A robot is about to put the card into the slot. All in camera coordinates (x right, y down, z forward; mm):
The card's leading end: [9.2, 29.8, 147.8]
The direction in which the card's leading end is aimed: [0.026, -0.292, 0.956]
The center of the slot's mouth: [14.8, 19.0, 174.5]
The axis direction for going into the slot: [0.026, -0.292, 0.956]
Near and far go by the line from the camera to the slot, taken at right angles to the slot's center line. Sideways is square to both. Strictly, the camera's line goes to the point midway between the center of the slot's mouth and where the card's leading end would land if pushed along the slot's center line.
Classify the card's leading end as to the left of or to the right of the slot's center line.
Left
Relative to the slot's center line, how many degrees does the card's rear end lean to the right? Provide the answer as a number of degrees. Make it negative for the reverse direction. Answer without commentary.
0
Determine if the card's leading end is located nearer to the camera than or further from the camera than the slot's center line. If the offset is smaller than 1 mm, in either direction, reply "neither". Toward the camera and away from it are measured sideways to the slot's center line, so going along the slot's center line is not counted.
Further
